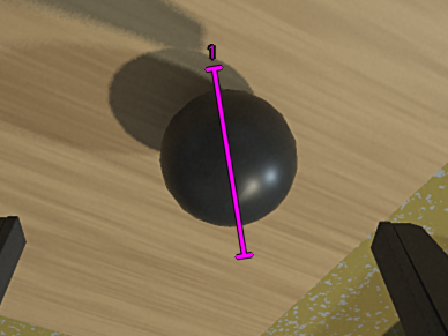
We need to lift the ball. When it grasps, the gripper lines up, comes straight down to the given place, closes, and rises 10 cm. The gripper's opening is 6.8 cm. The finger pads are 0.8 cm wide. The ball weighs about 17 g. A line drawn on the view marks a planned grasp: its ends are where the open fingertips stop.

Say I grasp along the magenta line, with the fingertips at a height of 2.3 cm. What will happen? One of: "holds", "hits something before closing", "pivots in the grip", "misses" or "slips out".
holds
